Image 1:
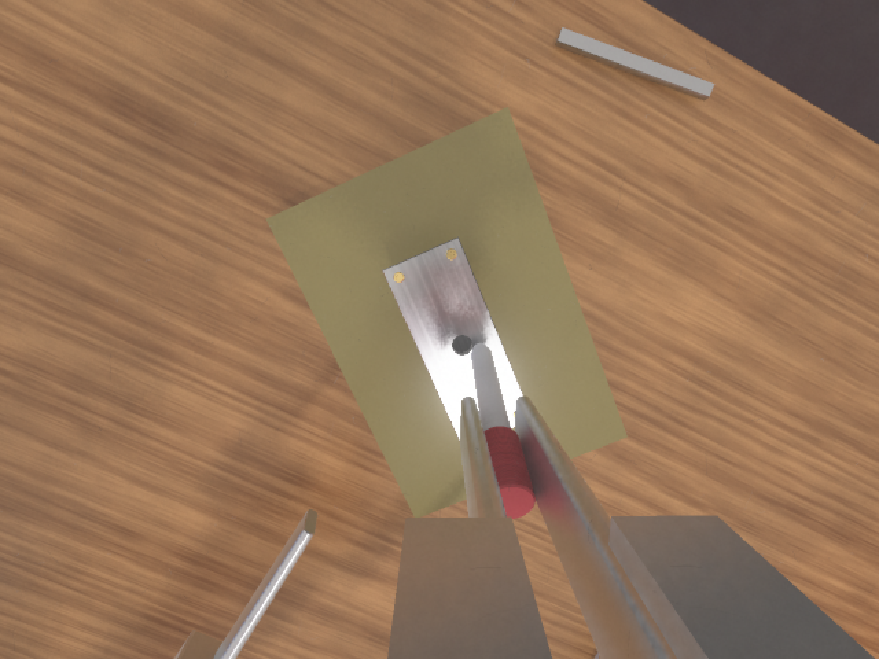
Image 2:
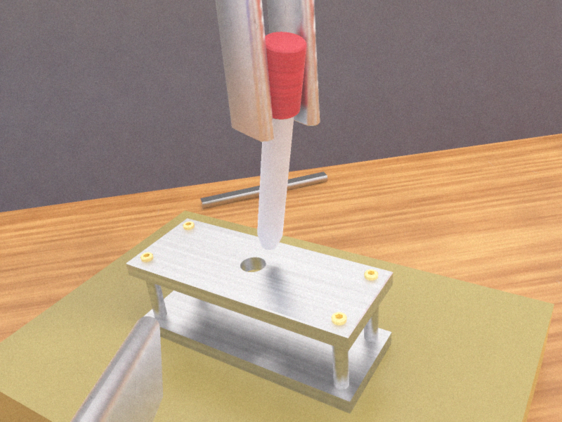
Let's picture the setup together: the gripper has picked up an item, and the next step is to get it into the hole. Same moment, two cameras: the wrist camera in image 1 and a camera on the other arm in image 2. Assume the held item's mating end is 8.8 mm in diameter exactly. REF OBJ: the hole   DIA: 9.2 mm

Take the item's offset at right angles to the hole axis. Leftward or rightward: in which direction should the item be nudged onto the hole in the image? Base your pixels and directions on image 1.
Leftward
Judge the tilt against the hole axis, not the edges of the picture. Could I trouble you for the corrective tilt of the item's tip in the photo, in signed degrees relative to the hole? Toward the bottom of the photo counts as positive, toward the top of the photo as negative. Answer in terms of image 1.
+15°
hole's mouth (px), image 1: (462, 345)
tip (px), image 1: (480, 348)
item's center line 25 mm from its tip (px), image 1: (486, 382)
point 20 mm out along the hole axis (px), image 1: (465, 357)
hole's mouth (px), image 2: (253, 264)
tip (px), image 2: (269, 244)
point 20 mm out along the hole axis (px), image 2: (246, 215)
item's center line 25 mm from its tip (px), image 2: (273, 189)
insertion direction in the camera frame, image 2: [0.08, 0.87, 0.49]
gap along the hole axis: 5.5 mm
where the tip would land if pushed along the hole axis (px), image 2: (270, 256)
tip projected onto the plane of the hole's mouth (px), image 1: (478, 346)
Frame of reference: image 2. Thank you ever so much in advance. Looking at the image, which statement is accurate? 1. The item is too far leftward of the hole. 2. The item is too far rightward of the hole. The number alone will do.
2
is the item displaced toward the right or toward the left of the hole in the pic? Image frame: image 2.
toward the right
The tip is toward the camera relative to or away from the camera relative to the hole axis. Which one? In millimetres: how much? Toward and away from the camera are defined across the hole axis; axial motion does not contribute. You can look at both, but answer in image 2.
away, 3.4 mm
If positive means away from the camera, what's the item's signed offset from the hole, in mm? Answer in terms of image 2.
+3.4 mm
